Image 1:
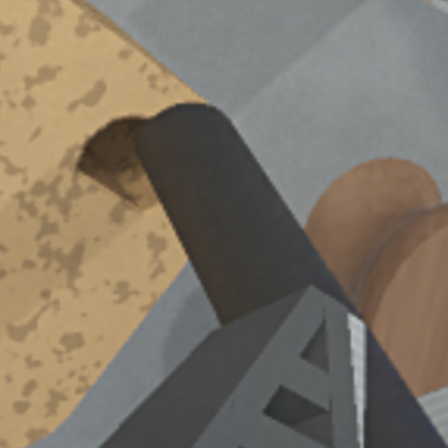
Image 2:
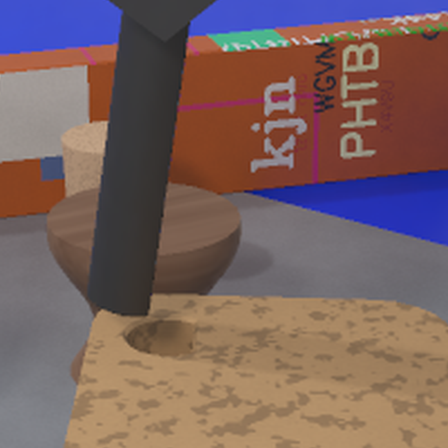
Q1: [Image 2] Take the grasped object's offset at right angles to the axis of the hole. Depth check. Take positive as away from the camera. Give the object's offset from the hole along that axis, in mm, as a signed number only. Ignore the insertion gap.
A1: +1.9
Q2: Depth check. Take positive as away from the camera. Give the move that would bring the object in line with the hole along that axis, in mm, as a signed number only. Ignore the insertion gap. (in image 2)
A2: -1.9
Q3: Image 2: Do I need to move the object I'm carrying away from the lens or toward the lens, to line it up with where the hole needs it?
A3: I need to move it toward the lens.
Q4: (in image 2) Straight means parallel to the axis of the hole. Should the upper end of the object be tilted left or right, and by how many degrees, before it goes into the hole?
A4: Left, 8 degrees
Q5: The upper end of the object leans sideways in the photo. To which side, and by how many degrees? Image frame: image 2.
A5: Right, 8°
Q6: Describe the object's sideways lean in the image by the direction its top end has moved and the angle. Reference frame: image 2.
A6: Right, 8°
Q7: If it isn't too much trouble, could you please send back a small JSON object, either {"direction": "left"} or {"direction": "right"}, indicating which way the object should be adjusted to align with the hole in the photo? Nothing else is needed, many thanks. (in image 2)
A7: {"direction": "right"}
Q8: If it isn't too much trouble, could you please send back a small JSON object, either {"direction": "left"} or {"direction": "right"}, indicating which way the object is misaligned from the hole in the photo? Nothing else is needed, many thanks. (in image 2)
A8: {"direction": "left"}
